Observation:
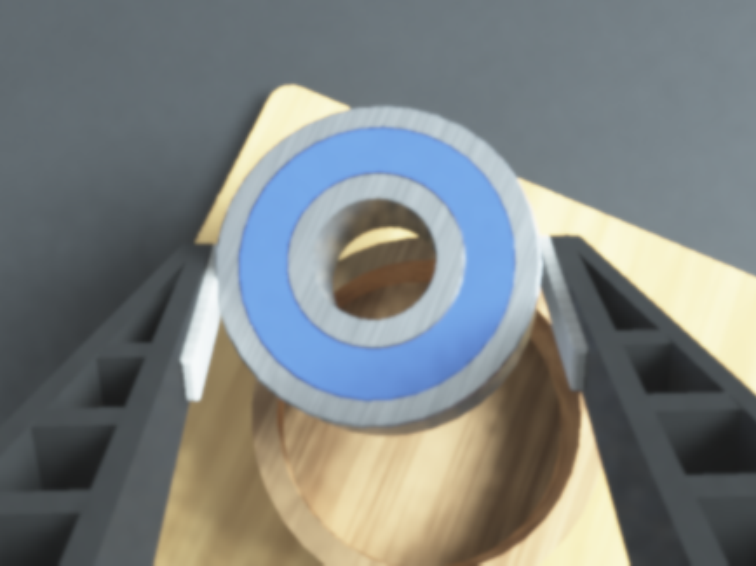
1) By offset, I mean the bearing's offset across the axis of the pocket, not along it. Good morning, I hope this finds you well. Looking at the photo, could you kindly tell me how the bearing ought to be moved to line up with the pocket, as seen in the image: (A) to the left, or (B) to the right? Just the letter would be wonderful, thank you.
B

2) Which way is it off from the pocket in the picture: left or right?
Left

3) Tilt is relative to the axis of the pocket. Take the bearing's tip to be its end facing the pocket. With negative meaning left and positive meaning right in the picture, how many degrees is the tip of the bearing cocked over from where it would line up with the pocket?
8°

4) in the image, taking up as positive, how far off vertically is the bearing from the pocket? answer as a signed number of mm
+16.2 mm

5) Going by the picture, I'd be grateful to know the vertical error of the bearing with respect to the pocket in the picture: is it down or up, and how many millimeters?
Up, 16.2 mm

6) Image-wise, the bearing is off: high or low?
High
